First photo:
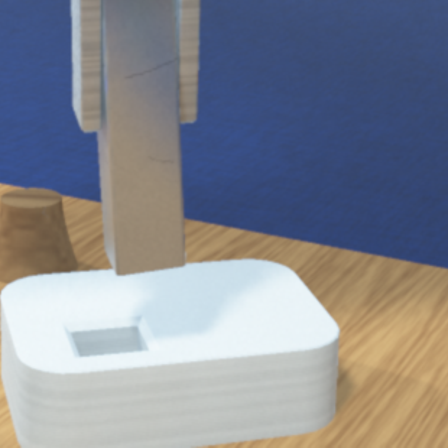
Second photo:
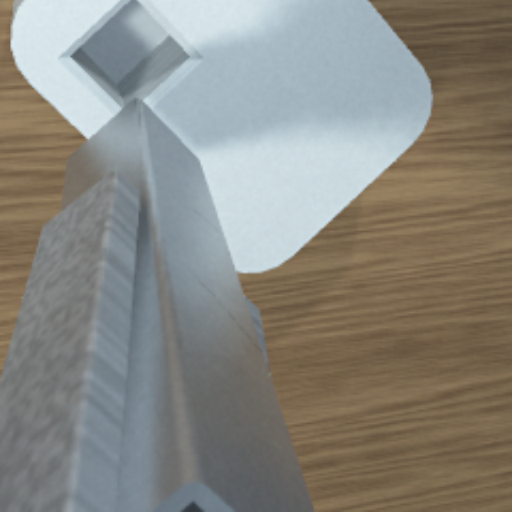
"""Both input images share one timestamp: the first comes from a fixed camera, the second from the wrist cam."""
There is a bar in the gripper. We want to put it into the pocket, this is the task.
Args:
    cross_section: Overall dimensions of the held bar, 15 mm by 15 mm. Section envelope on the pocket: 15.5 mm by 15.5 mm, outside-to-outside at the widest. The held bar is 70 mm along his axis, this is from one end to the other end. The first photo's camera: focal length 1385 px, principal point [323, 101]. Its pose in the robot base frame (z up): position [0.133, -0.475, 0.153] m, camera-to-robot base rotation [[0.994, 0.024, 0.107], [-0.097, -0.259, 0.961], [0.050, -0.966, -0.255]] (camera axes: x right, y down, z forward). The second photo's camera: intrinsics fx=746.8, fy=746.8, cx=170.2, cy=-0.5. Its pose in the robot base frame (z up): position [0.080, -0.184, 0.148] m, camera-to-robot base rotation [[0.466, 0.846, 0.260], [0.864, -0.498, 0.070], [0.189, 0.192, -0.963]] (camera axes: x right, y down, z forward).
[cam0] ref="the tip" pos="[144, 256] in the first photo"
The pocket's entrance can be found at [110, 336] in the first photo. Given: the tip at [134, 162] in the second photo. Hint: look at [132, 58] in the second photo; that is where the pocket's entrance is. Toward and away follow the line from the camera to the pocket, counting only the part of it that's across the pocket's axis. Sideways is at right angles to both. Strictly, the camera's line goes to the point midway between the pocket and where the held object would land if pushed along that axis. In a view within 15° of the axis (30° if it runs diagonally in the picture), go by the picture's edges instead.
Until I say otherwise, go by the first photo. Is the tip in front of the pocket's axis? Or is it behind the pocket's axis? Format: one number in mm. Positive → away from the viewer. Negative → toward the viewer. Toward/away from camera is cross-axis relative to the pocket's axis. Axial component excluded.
-7.6

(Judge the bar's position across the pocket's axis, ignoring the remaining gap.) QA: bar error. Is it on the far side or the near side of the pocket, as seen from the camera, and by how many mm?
Near side, 7.6 mm

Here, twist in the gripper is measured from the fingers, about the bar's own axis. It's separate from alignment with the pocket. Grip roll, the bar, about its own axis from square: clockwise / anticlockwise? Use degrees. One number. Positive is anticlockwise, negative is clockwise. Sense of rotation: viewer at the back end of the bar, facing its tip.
0

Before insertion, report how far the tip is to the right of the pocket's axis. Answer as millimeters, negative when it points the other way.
7.2

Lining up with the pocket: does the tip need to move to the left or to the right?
Left

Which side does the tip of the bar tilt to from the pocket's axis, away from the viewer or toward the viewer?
Away

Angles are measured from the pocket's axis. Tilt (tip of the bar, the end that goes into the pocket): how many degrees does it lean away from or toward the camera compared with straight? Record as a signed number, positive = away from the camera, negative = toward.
5°
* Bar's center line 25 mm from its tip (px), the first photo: [139, 148]
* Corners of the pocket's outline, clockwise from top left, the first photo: [70, 325], [137, 319], [151, 347], [81, 354]
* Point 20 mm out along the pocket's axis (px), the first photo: [111, 252]
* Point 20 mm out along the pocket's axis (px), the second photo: [150, 94]
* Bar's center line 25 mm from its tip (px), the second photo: [142, 245]
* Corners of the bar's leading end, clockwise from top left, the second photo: [63, 161], [137, 95], [203, 163], [130, 227]
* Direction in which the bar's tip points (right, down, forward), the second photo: [-0.09, -0.18, 0.98]
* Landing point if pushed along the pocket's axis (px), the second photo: [116, 113]
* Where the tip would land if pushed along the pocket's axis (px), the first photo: [142, 350]
